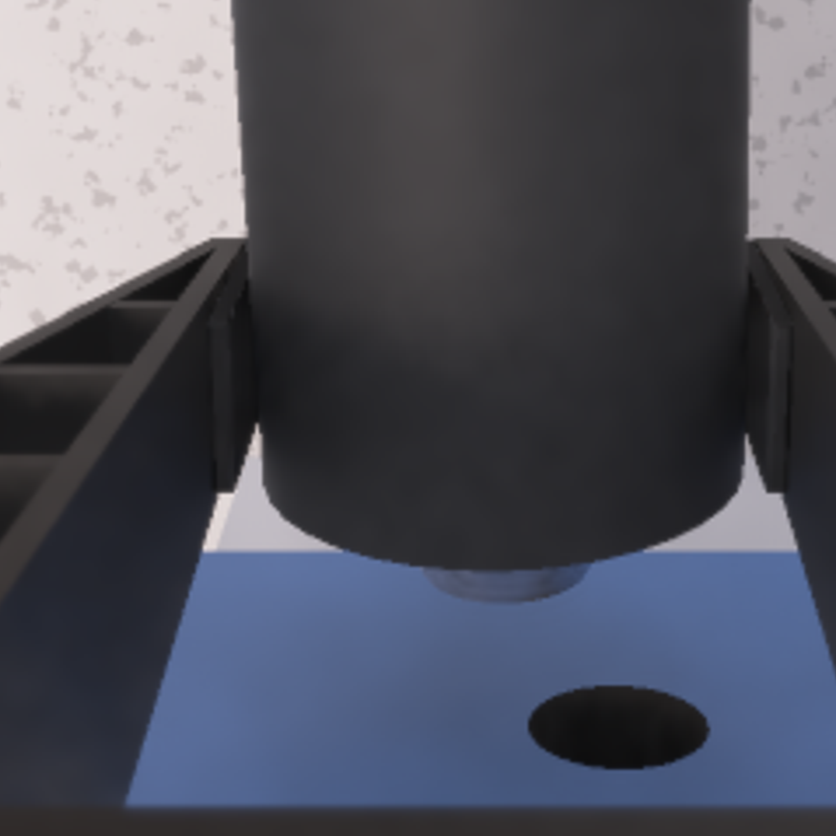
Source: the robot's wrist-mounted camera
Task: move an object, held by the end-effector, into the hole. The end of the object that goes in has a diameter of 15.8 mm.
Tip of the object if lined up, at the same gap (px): [620, 595]
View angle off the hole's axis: 63°
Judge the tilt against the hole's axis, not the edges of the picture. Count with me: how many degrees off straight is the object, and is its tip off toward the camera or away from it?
4 degrees, away from the camera.
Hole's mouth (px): [618, 725]
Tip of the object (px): [505, 565]
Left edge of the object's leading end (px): [423, 565]
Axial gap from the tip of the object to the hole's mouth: 12.5 mm
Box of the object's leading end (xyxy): [423, 529, 588, 603]
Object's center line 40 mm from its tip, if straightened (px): [506, 127]
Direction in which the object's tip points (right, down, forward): [0.02, 0.94, 0.33]
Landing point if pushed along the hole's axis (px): [505, 691]
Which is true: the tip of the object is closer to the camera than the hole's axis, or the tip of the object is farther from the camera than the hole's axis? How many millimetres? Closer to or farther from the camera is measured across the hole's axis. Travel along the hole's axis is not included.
Farther, 6.4 mm
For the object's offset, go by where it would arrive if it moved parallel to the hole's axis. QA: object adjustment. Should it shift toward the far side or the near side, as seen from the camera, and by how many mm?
Near side, 6.4 mm
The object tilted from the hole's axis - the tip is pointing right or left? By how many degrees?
Right, 1°
